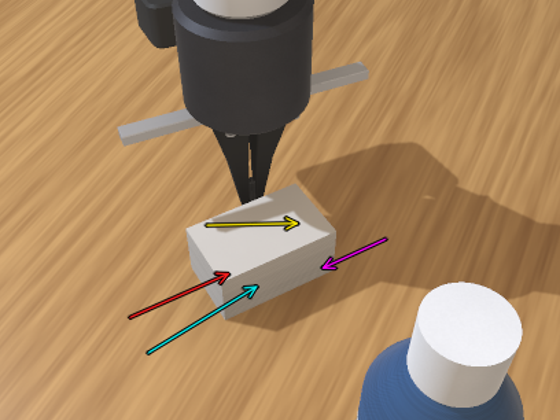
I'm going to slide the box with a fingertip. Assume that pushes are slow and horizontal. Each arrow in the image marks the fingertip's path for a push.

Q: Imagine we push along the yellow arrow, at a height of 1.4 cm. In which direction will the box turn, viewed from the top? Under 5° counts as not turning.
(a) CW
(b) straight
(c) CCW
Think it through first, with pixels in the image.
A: The push goes from (206, 225) to (296, 223).
In the image, it goes mostly right.
The center of mass is at (261, 250).
The push's line passes above the center of mass.
Pushing right, above the center of mass, turns it clockwise.
Answer: a
